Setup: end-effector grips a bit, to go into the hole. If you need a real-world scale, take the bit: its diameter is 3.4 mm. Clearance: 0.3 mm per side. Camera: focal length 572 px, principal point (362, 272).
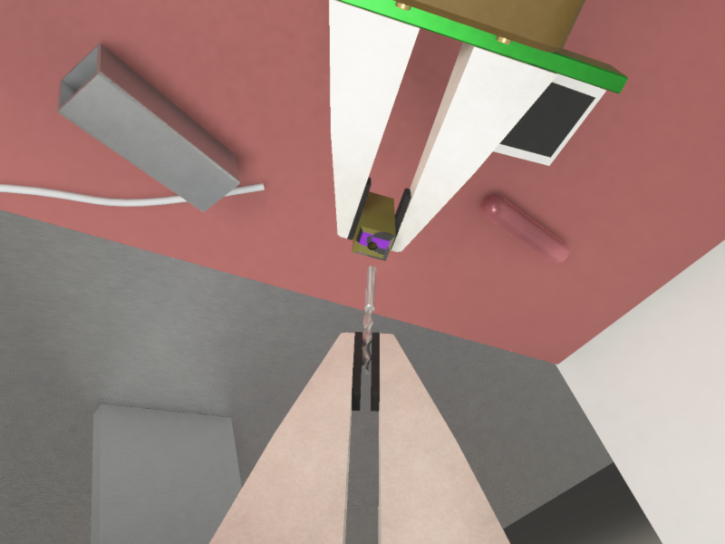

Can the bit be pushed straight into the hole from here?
Yes. It's lined up and straight, so guide it straight in.
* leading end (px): (371, 269)
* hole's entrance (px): (372, 246)
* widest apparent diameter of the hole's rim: 10 px
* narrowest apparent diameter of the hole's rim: 9 px
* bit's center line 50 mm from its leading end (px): (365, 363)
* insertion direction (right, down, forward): [0.02, -0.56, 0.83]
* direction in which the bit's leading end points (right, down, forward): [0.05, -0.56, 0.83]
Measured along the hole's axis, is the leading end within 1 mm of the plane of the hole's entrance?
no
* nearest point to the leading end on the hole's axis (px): (371, 268)
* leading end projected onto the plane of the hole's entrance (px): (372, 246)
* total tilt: 1°
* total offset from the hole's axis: 0.3 mm
